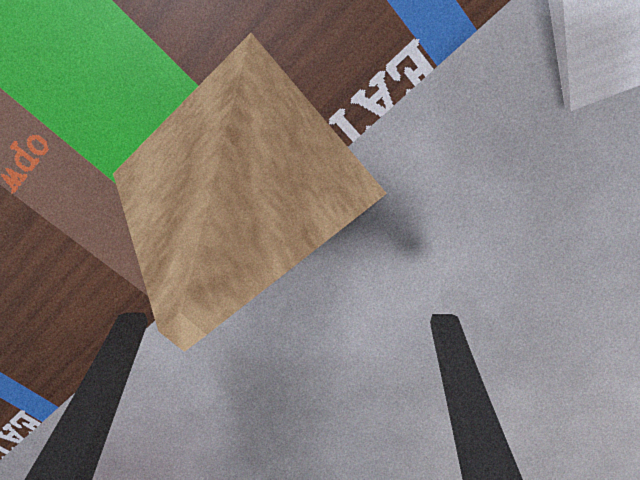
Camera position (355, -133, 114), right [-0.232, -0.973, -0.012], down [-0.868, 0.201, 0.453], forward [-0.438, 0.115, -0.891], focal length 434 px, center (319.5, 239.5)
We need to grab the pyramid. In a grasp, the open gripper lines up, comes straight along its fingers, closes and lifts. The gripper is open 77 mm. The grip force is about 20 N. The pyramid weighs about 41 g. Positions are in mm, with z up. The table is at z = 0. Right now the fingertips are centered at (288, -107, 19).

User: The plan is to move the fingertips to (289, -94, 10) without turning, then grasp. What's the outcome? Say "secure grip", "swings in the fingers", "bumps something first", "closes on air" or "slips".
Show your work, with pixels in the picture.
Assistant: Open fingertips: (114, 302) and (378, 303)
Their height above the table: 10 mm
Way in: clear.
The fingers overlap it by 1 mm from their tips.
They meet a corner or a slope.
That's too steep for friction to hold.
Answer: slips

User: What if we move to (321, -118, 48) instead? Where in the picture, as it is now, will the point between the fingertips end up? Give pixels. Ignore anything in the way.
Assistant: (283, 258)

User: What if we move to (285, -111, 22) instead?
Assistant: (305, 330)

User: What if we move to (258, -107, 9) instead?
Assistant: (314, 370)

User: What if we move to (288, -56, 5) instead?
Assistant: (135, 318)
